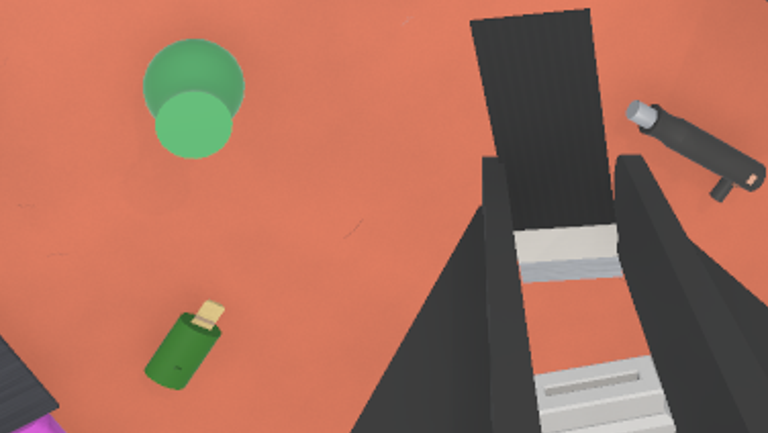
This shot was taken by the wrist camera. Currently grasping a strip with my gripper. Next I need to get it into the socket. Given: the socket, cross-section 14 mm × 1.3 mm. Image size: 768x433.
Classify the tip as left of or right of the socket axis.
left
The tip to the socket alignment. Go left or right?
right
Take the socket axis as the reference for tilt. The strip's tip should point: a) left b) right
a
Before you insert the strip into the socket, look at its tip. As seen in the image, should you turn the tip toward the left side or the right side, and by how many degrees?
The left side, 5.7 degrees
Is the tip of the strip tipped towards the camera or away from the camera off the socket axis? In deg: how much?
2.0° away
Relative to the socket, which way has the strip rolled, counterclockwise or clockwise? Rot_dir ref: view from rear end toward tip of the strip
clockwise
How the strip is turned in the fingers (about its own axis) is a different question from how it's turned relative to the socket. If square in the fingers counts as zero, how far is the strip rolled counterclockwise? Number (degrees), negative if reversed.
-4.6
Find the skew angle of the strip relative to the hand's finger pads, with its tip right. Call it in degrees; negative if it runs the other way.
9.2
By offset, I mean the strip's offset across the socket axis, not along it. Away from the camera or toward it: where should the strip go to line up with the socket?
Away from it
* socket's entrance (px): [592, 382]
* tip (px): [572, 277]
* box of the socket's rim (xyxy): [545, 371, 639, 394]
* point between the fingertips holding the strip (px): [557, 192]
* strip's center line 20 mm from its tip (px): [554, 170]
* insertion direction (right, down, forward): [0.07, 0.80, 0.59]
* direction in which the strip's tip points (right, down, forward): [0.17, 0.78, 0.60]
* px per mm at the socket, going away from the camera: 5.6
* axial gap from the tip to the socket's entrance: 23 mm
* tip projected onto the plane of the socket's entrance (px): [574, 387]
